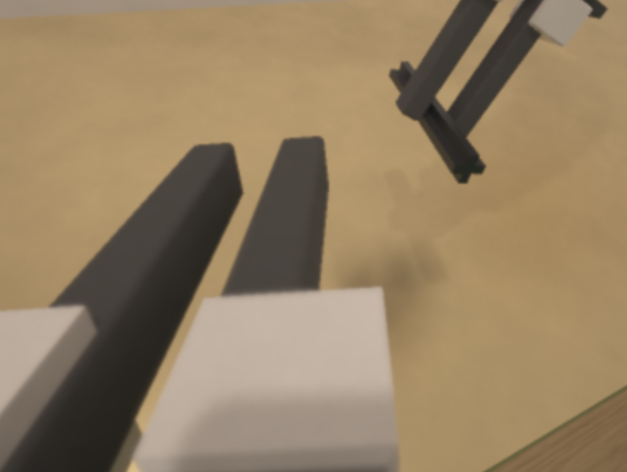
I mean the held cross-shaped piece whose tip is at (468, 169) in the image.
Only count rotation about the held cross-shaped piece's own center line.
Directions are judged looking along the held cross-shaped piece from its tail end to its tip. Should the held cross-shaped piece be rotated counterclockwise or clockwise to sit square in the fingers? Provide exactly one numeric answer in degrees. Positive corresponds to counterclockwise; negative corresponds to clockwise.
+21
